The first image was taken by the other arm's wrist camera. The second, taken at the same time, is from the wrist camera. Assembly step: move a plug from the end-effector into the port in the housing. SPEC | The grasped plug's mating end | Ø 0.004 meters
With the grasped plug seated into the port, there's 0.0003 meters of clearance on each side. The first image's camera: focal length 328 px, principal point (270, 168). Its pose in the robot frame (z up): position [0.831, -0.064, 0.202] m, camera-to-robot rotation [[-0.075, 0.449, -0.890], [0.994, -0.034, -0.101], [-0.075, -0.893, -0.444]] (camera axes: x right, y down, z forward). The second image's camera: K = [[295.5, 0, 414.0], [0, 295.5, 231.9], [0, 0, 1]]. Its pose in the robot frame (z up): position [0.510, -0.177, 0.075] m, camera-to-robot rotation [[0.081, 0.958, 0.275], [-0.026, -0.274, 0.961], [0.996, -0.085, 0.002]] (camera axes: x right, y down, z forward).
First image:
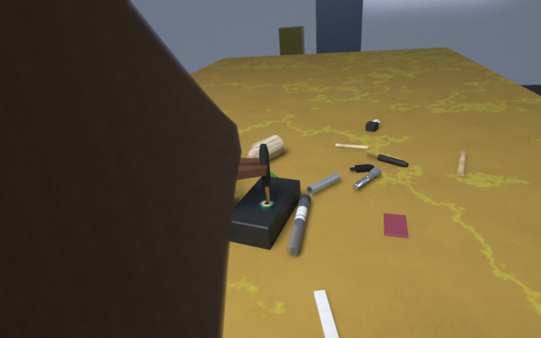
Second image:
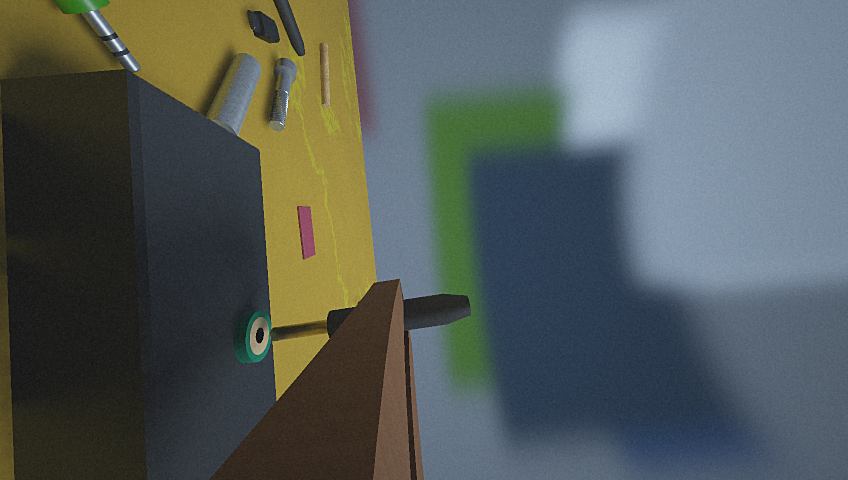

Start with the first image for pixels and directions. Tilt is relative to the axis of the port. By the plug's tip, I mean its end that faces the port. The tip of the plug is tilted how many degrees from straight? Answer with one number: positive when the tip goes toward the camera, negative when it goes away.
+4°
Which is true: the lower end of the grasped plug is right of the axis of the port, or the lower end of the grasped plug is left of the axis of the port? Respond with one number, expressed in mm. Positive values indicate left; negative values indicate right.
-1
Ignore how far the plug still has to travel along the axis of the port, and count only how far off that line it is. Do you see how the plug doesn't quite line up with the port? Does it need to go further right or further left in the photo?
It needs to go further left.
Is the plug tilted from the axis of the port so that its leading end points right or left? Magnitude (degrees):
0°
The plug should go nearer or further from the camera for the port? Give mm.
Further, 1 mm.
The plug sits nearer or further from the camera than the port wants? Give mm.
Nearer, 1 mm.
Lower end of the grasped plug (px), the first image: (268, 201)
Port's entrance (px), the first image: (266, 203)
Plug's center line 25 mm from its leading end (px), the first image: (266, 178)
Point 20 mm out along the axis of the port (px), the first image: (265, 185)
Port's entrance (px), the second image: (259, 335)
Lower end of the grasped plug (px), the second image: (272, 334)
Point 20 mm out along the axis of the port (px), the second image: (328, 329)
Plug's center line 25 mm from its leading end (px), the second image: (355, 322)
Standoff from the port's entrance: 3 mm
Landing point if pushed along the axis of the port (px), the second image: (263, 335)
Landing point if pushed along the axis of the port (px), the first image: (268, 203)
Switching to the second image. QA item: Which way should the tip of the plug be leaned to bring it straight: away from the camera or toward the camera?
The tip should be leaned 2° toward the camera.
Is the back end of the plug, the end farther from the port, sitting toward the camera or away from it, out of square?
Toward the camera
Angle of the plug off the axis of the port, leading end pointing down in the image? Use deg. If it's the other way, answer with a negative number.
+3
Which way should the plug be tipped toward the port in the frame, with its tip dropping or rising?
rising
